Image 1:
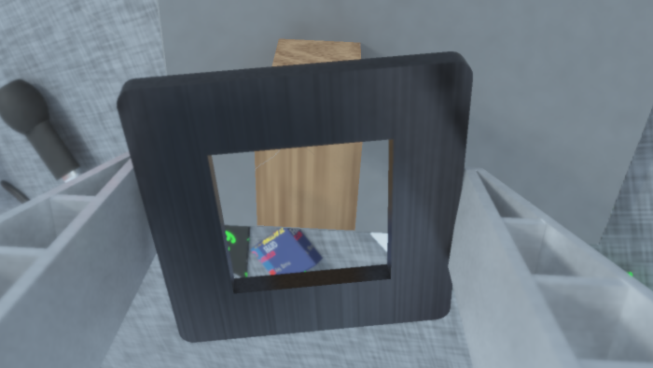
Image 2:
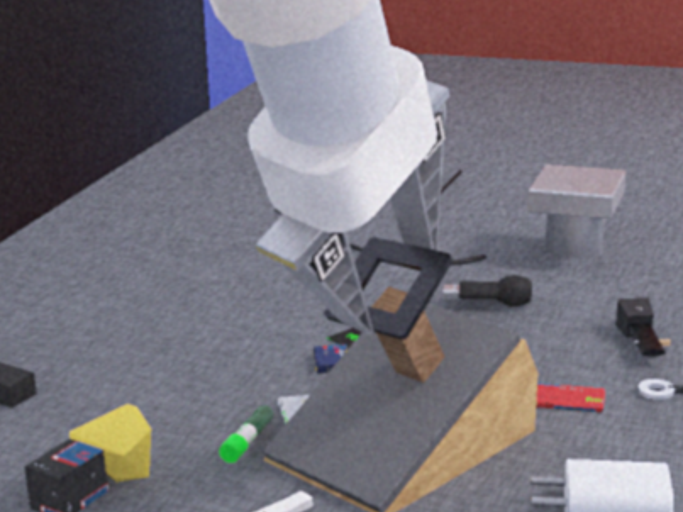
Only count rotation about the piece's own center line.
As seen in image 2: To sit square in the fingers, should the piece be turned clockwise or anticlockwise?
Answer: clockwise
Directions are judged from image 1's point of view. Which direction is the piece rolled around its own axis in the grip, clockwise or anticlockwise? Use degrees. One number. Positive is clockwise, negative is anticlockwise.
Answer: -5
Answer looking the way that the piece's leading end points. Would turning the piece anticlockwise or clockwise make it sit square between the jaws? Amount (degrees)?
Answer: clockwise, 5°
